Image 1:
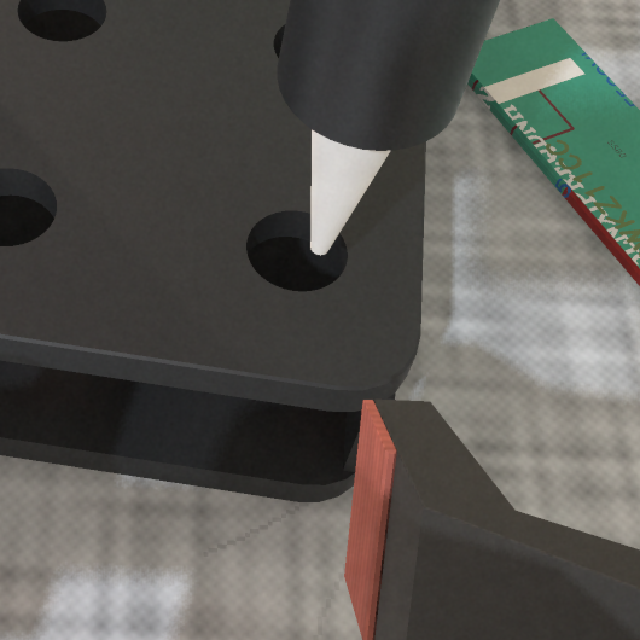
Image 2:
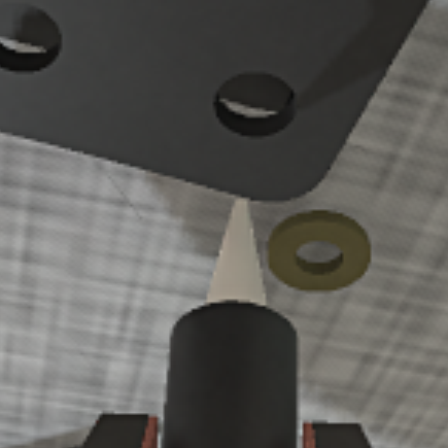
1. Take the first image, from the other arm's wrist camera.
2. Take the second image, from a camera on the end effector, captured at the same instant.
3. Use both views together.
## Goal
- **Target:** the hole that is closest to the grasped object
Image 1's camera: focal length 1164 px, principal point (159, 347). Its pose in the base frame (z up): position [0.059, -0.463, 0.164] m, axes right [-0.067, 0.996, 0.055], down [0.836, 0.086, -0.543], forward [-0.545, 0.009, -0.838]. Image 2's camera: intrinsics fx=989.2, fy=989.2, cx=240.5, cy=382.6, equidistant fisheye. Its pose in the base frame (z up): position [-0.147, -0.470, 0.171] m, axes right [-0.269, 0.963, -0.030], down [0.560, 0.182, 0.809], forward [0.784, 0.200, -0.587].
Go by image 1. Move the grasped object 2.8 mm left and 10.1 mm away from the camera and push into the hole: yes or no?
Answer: Yes. It's already straight, so go ahead.
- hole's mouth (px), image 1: (297, 250)
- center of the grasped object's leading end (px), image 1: (319, 247)
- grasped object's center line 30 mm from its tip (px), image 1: (369, 77)
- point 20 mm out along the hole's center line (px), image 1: (321, 153)
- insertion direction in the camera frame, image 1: [-0.05, 0.54, 0.84]
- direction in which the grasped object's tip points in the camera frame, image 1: [-0.06, 0.52, 0.85]
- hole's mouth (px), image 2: (255, 105)
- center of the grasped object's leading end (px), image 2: (240, 203)
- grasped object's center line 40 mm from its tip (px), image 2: (231, 399)
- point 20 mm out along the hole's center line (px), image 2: (253, 182)
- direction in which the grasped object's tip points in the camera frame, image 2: [0.03, -0.82, 0.57]
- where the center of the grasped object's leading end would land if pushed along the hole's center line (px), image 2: (243, 149)
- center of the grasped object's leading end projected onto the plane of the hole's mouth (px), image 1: (302, 311)
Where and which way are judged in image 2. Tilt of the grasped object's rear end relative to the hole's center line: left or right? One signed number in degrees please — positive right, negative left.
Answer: -0.1
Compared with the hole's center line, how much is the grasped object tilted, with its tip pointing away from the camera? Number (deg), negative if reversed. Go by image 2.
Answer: -1.3
